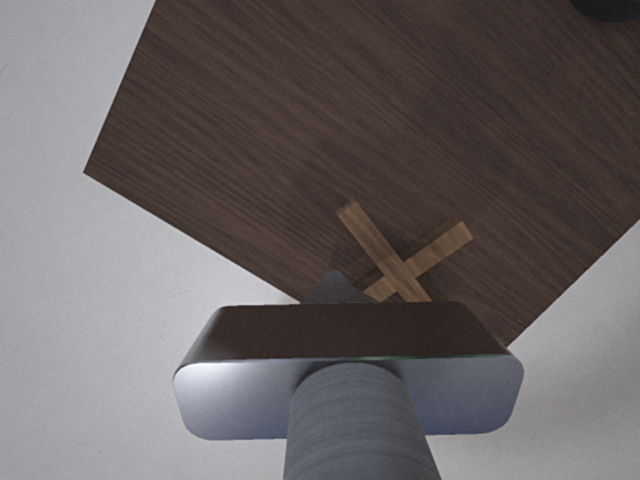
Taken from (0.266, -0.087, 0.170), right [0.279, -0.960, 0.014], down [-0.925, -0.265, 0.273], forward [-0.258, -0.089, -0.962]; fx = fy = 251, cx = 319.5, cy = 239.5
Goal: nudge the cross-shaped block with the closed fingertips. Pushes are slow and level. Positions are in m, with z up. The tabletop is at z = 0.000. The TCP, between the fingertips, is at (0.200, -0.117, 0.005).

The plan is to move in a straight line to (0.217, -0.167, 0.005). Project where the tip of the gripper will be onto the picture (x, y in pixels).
(407, 270)

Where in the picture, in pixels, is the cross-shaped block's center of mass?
(397, 273)

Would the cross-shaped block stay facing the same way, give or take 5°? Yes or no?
Yes

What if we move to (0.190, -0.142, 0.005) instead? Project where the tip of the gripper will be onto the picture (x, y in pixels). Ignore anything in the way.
(361, 294)

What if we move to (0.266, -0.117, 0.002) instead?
(361, 181)

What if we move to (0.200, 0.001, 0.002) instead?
(165, 228)
